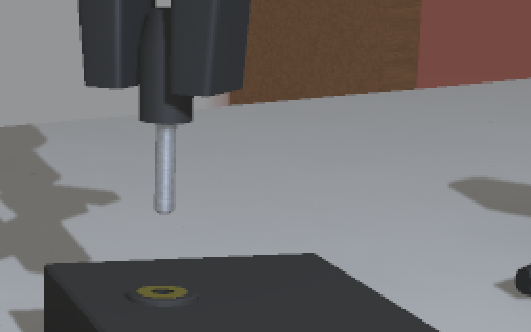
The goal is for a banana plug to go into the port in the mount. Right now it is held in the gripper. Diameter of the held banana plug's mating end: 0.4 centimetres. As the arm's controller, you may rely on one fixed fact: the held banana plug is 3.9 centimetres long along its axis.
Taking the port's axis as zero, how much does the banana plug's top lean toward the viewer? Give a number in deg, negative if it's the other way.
0
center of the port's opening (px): (162, 291)
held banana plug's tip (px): (163, 212)
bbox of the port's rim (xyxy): [150, 289, 173, 294]
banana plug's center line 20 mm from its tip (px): (166, 110)
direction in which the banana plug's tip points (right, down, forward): [-0.02, 0.95, 0.31]
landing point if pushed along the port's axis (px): (162, 291)
